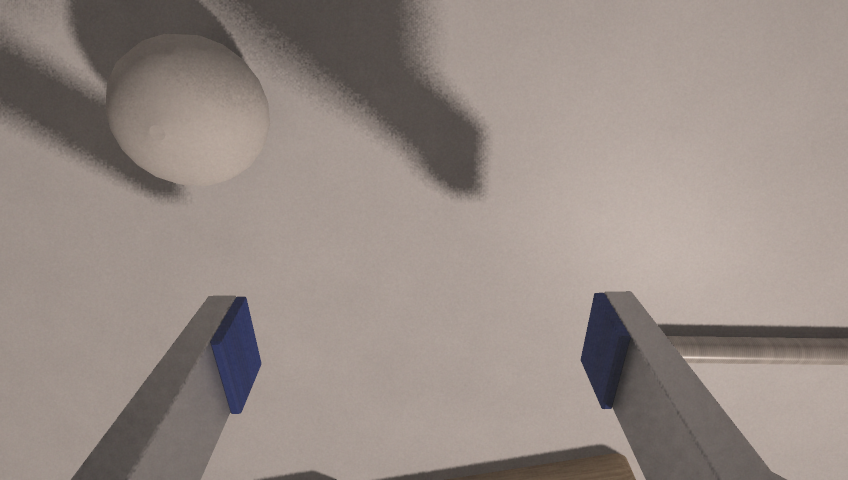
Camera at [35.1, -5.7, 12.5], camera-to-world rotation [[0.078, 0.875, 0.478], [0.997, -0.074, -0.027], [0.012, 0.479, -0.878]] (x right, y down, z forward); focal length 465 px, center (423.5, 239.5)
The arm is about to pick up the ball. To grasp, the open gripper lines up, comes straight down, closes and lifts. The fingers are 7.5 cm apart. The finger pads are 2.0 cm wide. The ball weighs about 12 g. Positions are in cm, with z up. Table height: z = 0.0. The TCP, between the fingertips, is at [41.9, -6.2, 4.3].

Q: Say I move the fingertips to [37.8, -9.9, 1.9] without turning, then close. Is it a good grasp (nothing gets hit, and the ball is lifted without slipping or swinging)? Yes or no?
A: Yes

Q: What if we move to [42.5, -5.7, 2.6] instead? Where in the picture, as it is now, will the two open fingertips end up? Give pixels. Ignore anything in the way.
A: [301, 305] and [584, 302]

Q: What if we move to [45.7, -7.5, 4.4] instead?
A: [239, 450] and [523, 446]

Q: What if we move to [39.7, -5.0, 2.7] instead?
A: [303, 212] and [624, 209]

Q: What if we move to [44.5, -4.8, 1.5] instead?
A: [349, 336] and [594, 333]

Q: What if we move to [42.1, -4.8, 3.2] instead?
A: [324, 308] and [626, 304]
